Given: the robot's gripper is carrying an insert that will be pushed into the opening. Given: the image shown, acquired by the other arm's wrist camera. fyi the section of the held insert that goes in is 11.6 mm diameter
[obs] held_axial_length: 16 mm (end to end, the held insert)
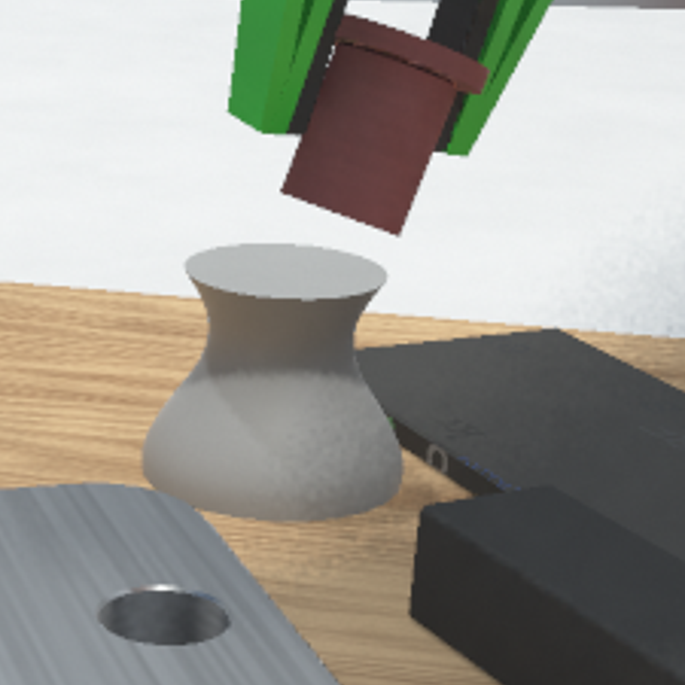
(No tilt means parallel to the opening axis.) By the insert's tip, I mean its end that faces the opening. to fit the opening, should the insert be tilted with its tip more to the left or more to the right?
right
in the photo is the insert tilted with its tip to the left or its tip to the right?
left
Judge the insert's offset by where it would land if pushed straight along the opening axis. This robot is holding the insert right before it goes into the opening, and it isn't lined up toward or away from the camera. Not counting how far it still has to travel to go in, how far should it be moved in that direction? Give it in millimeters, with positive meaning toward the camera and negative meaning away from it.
+8 mm
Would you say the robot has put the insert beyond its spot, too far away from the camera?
Yes
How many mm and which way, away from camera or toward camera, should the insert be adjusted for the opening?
8 mm toward the camera.
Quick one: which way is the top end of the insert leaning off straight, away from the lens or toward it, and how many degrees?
Away from the lens, 13°
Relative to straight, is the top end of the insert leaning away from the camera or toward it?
It leans 13 degrees away from the camera.
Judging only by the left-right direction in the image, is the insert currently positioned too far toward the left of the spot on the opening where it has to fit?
No
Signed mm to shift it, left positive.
14 mm
